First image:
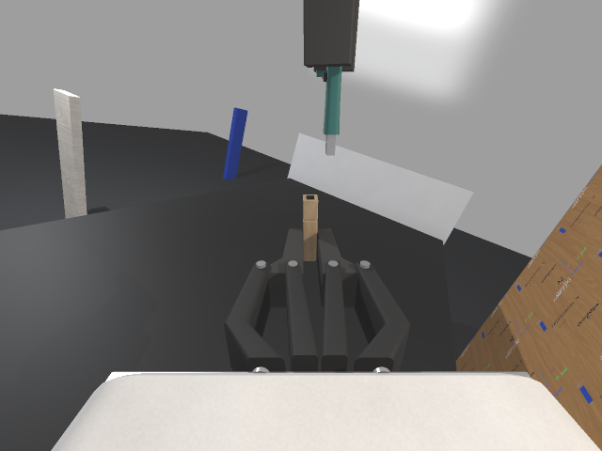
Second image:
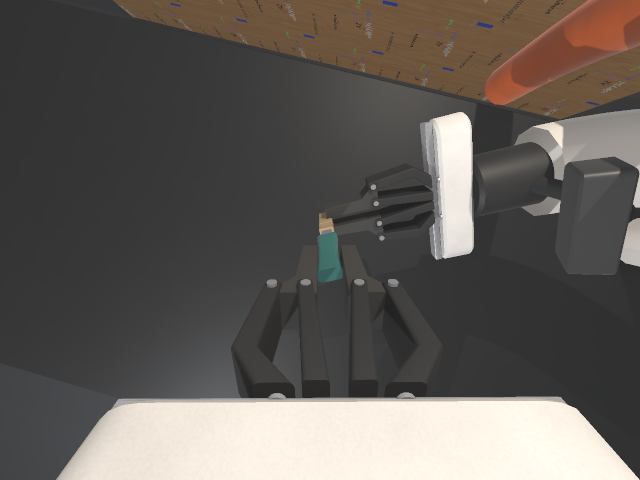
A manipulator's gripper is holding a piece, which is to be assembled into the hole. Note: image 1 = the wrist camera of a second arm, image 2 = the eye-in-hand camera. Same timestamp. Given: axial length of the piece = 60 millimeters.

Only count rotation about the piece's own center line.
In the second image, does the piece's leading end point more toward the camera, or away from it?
Away
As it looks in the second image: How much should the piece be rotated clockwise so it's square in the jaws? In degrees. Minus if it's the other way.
14
